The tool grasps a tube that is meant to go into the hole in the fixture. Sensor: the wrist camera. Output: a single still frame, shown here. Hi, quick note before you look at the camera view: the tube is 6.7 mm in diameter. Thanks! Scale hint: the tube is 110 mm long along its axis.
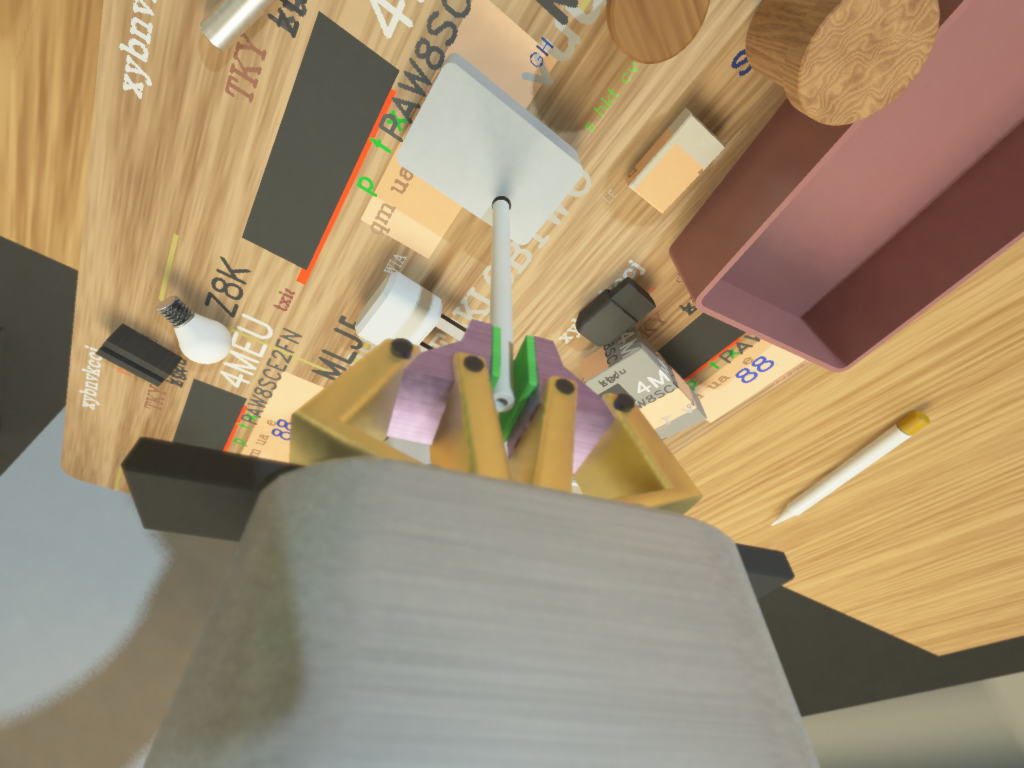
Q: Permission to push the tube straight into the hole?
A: Yes. It's lined up and straight, so push it straight in.
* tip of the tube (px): (501, 207)
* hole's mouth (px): (501, 205)
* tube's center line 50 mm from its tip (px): (501, 271)
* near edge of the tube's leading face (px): (501, 199)
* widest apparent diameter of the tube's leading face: 16 px
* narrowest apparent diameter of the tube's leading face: 16 px
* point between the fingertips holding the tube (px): (499, 361)
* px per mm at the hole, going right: 2.4
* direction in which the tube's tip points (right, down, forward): [-0.01, -0.69, 0.73]
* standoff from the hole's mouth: 2.6 mm
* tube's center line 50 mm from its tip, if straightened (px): (500, 271)
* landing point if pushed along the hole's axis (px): (501, 205)
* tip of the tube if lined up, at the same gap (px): (501, 208)
